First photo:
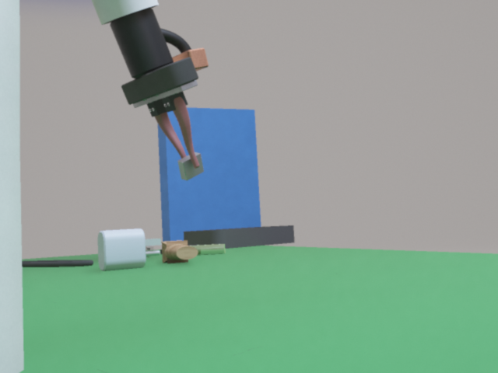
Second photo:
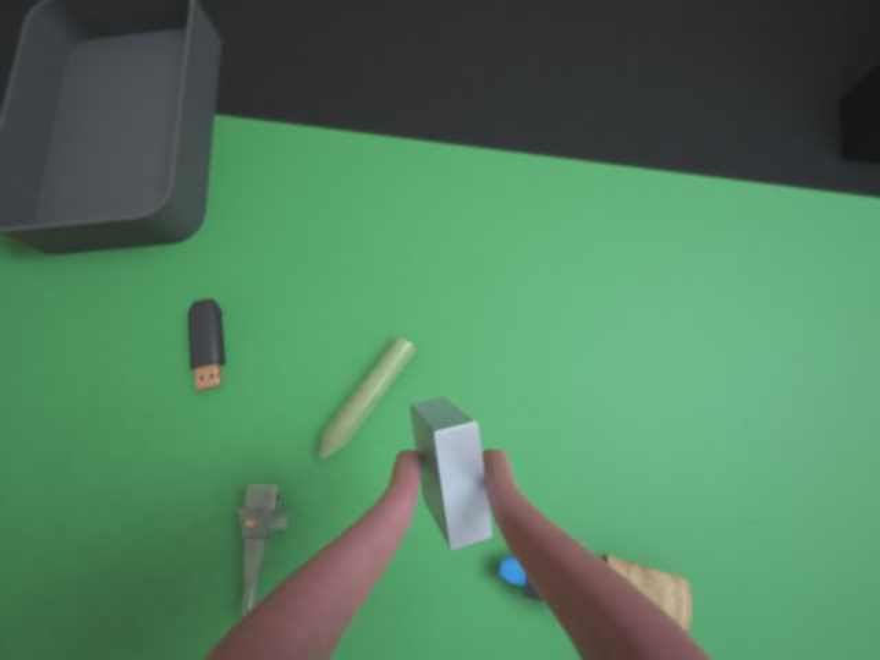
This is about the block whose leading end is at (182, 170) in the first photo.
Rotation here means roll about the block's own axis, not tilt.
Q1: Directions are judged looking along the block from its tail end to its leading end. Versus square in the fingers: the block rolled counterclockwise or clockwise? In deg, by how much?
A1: Counterclockwise, 18.5°

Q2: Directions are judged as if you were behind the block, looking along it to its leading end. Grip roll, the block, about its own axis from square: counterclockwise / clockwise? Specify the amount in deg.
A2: Counterclockwise, 18.5°

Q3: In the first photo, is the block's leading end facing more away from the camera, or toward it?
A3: Toward

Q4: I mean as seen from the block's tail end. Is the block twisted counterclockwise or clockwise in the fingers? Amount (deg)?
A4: Counterclockwise, 18.5°
